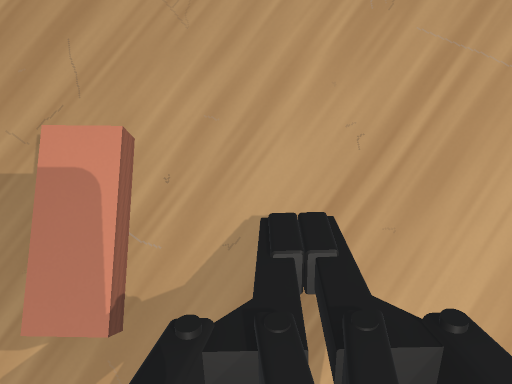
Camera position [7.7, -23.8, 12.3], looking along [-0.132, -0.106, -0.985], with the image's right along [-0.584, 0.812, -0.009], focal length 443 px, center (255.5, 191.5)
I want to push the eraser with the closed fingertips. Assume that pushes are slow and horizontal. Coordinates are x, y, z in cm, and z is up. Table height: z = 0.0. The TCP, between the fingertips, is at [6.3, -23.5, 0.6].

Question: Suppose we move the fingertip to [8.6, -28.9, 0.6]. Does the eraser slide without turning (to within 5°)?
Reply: No.

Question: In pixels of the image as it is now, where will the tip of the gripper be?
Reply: [84, 185]

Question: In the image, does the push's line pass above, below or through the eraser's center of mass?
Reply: Above it
